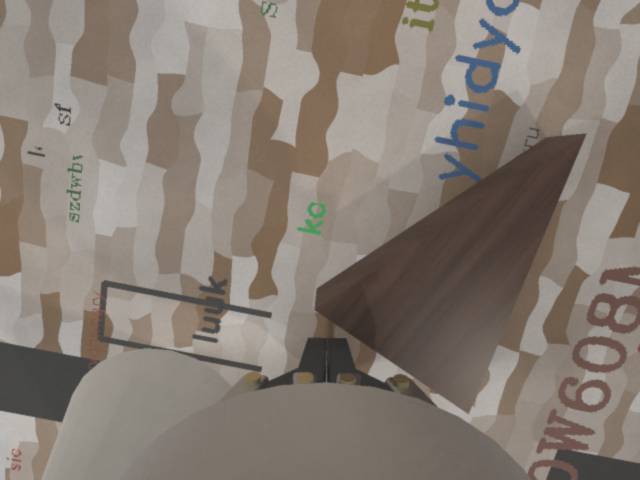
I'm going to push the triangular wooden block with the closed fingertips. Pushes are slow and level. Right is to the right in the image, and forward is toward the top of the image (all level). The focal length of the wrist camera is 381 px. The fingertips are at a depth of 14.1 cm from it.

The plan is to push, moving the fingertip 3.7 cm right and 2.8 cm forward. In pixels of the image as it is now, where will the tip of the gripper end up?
(431, 290)

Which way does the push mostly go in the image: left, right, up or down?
right

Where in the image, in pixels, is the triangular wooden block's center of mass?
(442, 283)

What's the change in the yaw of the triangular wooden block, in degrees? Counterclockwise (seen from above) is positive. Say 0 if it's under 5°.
0

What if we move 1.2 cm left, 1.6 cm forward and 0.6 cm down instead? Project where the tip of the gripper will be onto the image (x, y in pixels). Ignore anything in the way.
(296, 315)

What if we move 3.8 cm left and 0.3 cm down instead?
(226, 356)
